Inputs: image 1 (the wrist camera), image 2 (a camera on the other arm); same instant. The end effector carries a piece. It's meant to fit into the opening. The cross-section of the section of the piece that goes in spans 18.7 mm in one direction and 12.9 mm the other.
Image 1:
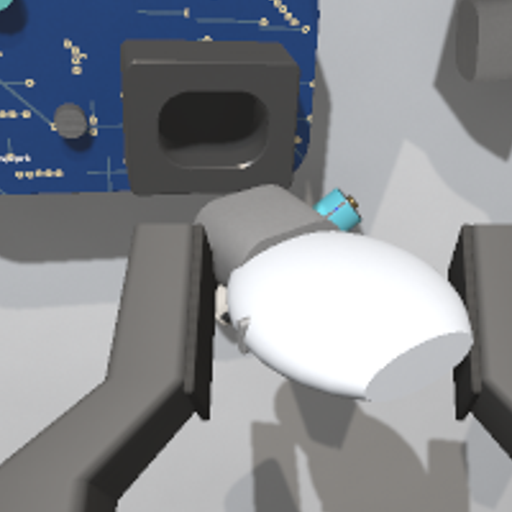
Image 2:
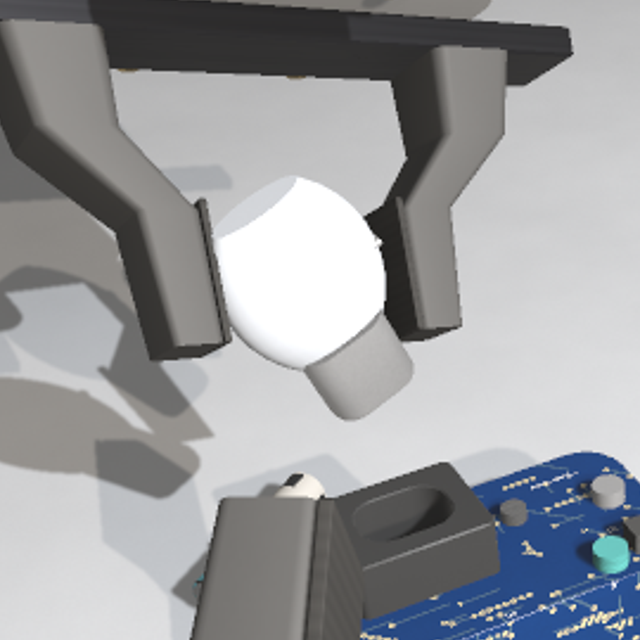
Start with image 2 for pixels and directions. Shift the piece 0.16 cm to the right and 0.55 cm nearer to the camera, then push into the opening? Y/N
No. Tilt the piece's rear end 19° to the right and 7° further from the camera, pivoting on its tip. Roll it 5° clockwise, as seen from its rear end. Then make that move, and guide it straight in.
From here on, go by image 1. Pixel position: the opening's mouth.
[214, 130]
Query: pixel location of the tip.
[241, 225]
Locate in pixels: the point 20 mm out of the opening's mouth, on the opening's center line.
[234, 174]
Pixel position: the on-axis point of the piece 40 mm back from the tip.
[395, 346]
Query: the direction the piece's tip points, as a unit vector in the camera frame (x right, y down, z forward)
[-0.58, -0.46, 0.67]
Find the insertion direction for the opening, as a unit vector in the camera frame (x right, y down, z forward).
[-0.27, -0.53, 0.80]
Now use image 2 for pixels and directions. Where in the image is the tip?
[372, 387]
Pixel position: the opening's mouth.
[403, 512]
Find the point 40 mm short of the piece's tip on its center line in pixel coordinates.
[269, 230]
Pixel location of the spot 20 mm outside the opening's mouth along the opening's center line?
[389, 433]
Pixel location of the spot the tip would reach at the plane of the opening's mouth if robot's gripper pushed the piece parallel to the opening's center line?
[392, 498]
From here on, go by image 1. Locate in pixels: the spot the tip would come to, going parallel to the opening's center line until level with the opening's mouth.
[214, 159]
